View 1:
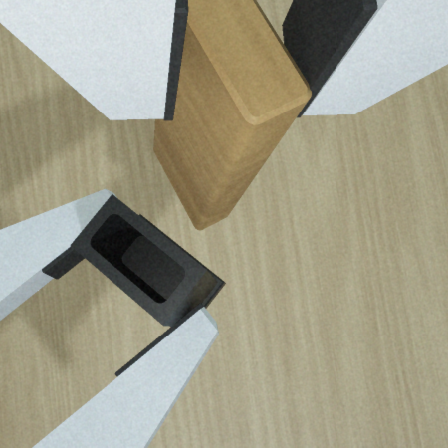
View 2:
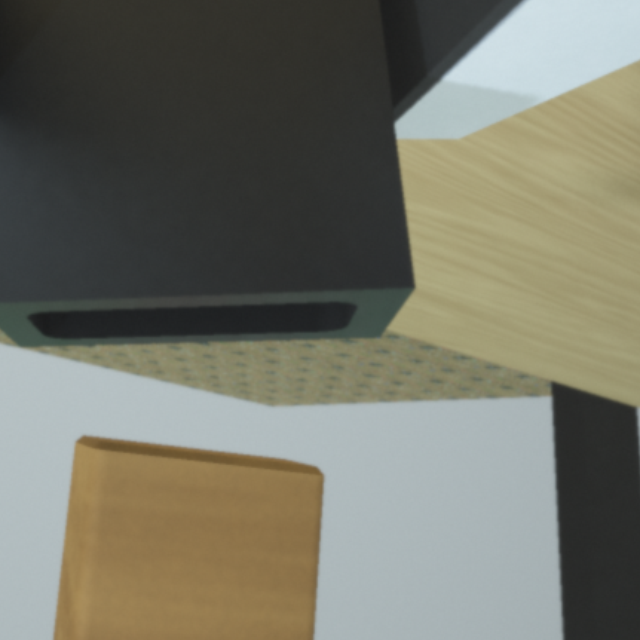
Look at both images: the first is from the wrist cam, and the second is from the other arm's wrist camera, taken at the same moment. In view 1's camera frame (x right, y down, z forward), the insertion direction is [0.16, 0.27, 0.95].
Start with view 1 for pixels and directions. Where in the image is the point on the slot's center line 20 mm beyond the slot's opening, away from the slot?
(119, 247)
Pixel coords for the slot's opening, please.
(136, 257)
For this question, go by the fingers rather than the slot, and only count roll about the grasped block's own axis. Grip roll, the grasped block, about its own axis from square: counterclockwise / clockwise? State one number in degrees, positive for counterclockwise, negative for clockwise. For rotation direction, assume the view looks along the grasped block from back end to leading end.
25
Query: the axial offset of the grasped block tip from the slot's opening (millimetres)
8.3 mm
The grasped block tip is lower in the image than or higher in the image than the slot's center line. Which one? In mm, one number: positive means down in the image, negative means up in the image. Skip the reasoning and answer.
-17.7
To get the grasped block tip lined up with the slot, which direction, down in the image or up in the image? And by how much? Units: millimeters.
Down, 17.7 mm
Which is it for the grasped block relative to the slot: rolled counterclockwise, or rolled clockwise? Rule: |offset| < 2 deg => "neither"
Clockwise
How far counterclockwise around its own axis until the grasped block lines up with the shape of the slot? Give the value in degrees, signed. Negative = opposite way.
23
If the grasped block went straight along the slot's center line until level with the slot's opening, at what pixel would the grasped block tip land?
(194, 188)
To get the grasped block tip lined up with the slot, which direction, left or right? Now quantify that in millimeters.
Left, 15.2 mm
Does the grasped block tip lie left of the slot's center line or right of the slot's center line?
Right
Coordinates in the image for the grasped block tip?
(190, 181)
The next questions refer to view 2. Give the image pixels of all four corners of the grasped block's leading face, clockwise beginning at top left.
(81, 434), (284, 458), (320, 467), (101, 441)
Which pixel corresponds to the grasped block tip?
(198, 450)
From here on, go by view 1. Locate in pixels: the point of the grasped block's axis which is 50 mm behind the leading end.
(212, 109)
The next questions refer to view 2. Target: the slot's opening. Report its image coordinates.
(188, 322)
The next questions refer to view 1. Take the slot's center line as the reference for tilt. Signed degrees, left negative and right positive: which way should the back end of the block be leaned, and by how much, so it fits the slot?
-11°
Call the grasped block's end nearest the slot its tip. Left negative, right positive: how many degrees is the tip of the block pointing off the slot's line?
-11°
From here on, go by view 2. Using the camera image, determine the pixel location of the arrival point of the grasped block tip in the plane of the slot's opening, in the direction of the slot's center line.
(194, 369)
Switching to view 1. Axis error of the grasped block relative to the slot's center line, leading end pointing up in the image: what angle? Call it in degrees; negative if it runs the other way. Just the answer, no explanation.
-1
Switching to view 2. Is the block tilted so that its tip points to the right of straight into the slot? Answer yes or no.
yes
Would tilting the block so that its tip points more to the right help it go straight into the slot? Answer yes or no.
no
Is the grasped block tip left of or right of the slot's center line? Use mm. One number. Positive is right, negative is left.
0.4
